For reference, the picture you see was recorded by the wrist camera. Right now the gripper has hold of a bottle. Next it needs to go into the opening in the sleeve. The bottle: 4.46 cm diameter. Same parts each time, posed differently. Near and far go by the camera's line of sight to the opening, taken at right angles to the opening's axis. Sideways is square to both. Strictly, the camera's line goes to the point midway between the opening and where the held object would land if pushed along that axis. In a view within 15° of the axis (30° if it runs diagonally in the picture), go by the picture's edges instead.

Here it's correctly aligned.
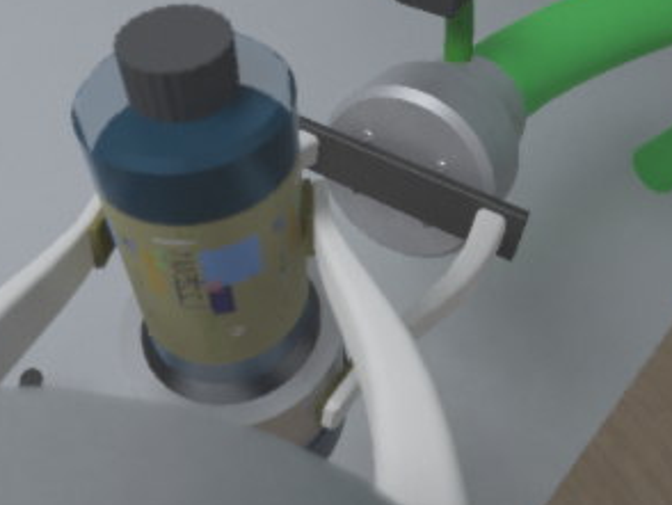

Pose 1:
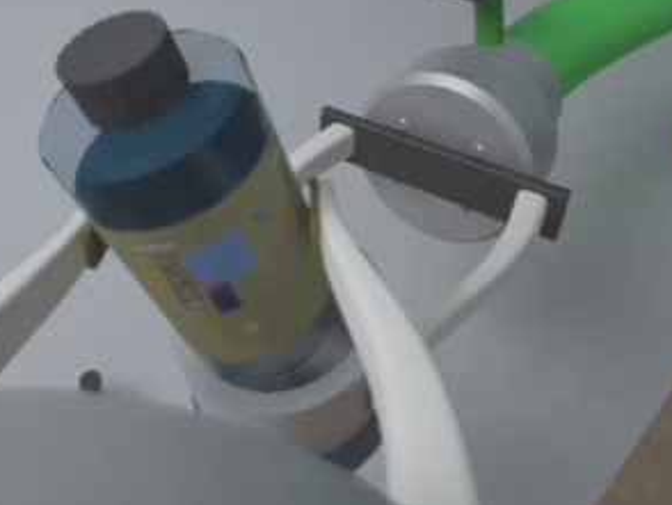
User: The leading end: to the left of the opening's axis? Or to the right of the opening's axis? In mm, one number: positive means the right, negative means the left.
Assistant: -3.5
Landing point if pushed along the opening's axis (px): (269,319)
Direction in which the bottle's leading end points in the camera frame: [0.24, 0.70, 0.67]

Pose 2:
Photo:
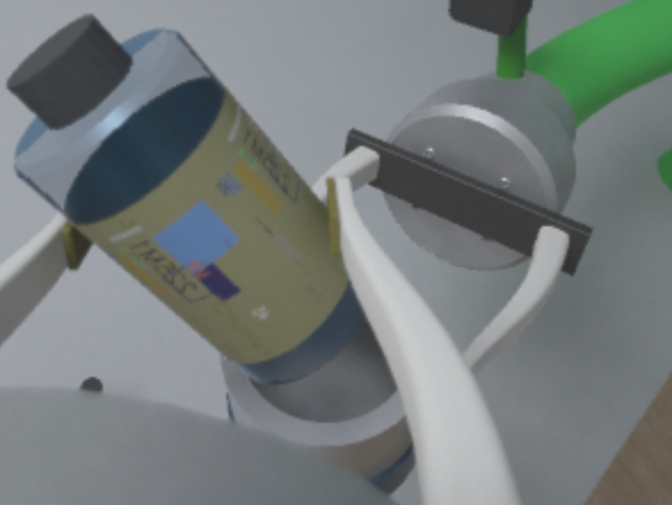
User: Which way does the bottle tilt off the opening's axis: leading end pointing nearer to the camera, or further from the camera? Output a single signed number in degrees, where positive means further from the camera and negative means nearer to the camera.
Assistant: -10
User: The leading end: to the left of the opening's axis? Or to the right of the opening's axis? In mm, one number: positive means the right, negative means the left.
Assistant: -5.7
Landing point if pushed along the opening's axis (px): (308,350)
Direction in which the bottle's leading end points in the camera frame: [0.53, 0.69, 0.50]

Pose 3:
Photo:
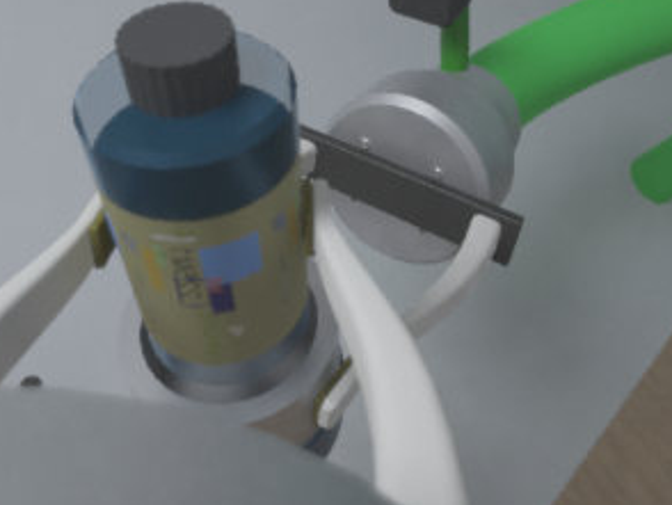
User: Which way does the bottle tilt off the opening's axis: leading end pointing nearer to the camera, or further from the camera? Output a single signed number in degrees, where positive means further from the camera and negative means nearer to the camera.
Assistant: 0
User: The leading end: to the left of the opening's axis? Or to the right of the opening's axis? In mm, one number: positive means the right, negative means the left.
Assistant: 0.4
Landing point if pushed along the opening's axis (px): (232,326)
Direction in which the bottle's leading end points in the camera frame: [0.01, 0.74, 0.67]

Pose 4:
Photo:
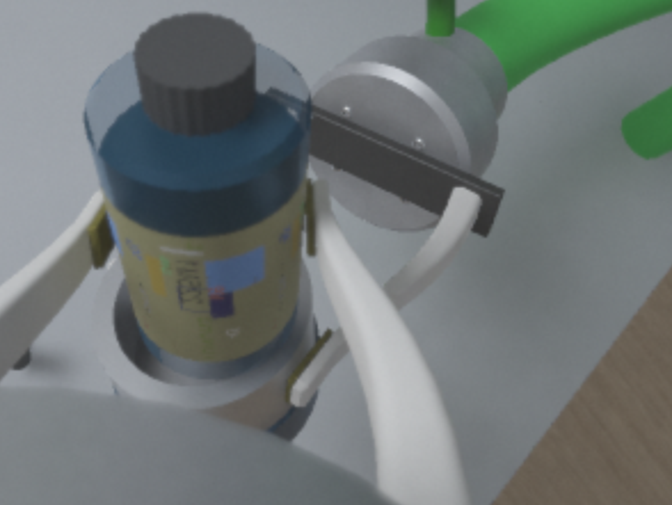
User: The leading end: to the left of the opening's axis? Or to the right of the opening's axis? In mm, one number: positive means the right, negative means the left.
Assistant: 3.8
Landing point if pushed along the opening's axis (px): (219,310)
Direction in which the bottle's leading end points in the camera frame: [-0.07, 0.69, 0.72]
